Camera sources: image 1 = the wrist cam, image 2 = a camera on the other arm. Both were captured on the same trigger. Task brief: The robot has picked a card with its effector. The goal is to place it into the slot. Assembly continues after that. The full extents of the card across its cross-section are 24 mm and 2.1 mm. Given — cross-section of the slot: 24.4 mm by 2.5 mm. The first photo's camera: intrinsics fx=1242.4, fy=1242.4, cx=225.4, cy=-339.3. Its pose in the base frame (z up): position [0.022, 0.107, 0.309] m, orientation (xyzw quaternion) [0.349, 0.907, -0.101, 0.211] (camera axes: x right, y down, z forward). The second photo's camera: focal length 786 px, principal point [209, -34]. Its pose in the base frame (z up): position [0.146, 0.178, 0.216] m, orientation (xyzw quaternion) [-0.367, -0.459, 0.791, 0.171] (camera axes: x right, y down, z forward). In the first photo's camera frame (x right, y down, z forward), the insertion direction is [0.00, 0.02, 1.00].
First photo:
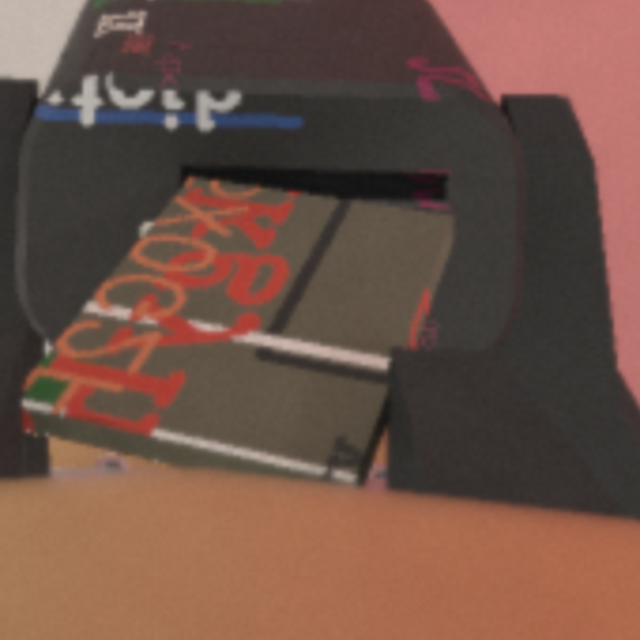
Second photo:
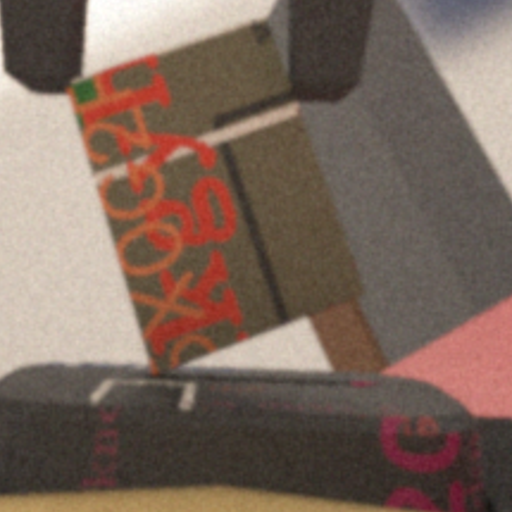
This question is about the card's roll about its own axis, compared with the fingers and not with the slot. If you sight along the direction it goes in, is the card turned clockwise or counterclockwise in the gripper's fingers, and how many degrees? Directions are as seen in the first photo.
Counterclockwise, 5 degrees

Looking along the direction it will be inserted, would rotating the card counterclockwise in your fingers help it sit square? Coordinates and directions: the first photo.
No
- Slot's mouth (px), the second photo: [260, 380]
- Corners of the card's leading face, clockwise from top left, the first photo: [191, 176], [453, 214], [454, 238], [192, 198]
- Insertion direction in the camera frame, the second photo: [-0.03, 0.94, -0.33]
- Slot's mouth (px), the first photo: [314, 185]
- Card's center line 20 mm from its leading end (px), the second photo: [200, 150]
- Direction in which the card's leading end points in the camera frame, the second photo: [0.33, 0.92, -0.21]
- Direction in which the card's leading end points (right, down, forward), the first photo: [0.36, -0.09, 0.93]
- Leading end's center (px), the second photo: [260, 333]
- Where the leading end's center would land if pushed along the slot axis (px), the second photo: [260, 380]
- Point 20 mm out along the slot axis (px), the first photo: [332, 291]

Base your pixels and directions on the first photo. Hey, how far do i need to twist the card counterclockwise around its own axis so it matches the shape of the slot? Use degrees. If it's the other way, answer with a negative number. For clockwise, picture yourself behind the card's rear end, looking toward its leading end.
-3

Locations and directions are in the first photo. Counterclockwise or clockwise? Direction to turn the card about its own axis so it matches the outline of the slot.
Clockwise
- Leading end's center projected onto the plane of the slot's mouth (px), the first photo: [314, 186]
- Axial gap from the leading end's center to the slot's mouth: 4.5 mm
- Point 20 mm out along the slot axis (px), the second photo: [262, 182]
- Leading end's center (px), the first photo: [317, 206]

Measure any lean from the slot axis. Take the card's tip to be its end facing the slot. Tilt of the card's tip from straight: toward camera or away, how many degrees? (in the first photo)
Toward, 3°
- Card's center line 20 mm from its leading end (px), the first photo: [238, 341]
